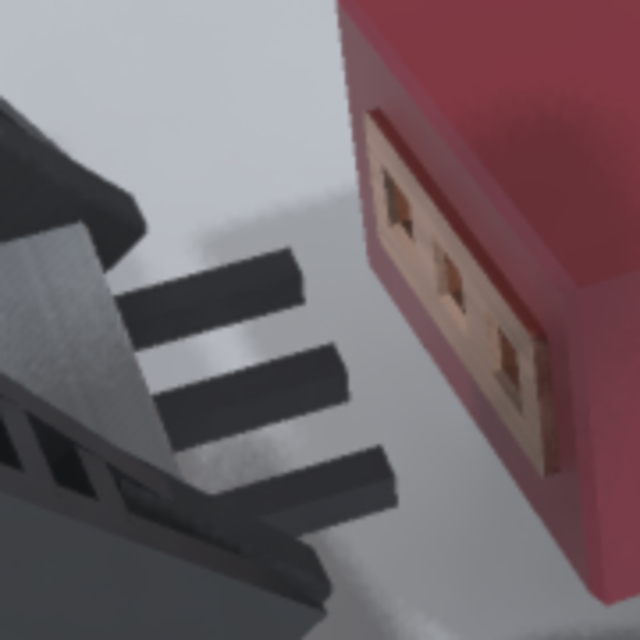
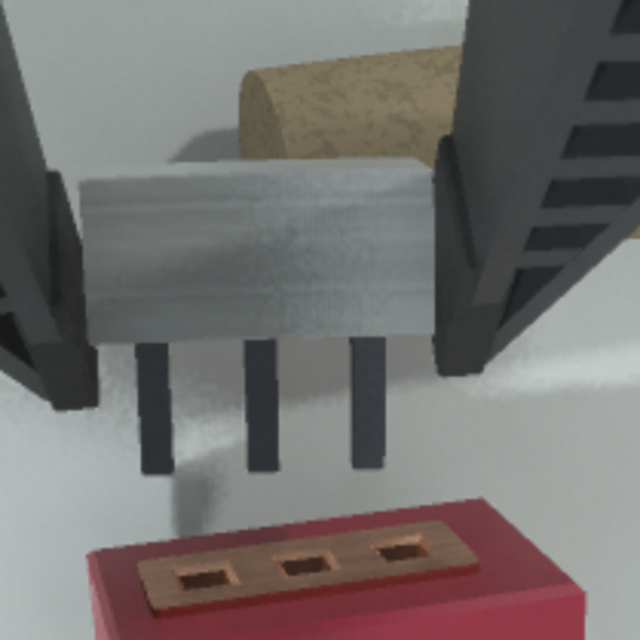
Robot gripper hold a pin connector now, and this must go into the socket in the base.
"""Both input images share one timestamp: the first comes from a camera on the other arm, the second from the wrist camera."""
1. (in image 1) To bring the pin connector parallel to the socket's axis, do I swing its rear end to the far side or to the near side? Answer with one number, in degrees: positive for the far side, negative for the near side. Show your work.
If it were straight, the pin connector would be seen about 78° from end-on
It's seen about 80° from end-on
Its rear end leans 80 - 78 = 2° to the far side, so its leading end points to the near side
So: -2
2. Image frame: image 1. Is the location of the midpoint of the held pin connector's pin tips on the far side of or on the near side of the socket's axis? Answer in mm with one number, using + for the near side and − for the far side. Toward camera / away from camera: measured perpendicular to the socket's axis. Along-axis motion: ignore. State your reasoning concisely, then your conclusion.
Image 1: leading end at [342, 371], socket at [449, 285]
Image 2: leading end at [263, 467], socket at [306, 561]
Let g be the gap along the axis, d the offset away from image 1's camera, and s the offset downward in image 1
s ≈ 4.1 mm
In image 1 it looks 10.6 mm out along the axis: 0.97 g + 0.25 d = 10.6
In image 2 it looks -4.4 mm across the axis (right is positive): 0.63 d - 0.77 s = -4.4
Solving: g = 11.4 mm, d = -2.0 mm
So: 2.0
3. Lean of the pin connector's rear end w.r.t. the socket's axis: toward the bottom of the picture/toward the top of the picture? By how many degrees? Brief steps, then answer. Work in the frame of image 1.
Leading end at [342, 371]
10 mm back along its center line: [226, 405]
If it were straight, that would be at [227, 408]
The difference has a component of 2.9 px toward the top of the picture
At about 12.37 px/mm, that's 2.9 / 12.37 = 0.2 mm
Its rear end leans asin(0.2 / 10) = 1° that way, so its leading end points toward the bottom of the picture
So: up, 1°
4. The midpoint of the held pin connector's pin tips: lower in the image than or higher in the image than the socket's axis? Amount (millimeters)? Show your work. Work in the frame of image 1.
Leading end at [342, 371], socket at [449, 285]
Gap along the axis ≈ 11.4 mm
Pushed straight in, it lands at [469, 331]
Its miss has a component of 49.4 px toward the bottom of the picture
Scale that way ≈ 12.0 px/mm
Offset = 49.4 / 12.0 = 4.1 mm
So: lower, 4.1 mm
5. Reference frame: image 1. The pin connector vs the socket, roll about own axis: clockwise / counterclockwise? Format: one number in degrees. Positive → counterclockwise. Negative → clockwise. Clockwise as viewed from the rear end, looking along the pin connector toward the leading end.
-10
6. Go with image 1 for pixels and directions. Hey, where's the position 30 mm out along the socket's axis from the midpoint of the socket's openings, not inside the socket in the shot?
[109, 391]
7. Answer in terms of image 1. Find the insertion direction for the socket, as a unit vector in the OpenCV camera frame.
[0.92, -0.24, 0.30]
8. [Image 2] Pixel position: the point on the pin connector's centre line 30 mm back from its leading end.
[256, 205]
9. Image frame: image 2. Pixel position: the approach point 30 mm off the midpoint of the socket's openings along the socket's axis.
[292, 308]
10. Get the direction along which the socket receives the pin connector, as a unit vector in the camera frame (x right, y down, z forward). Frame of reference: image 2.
[0.09, 0.92, 0.38]
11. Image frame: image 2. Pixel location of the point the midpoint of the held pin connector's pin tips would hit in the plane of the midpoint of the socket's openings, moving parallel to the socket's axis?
[268, 559]
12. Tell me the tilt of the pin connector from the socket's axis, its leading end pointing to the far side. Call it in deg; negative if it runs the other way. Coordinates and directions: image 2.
-1
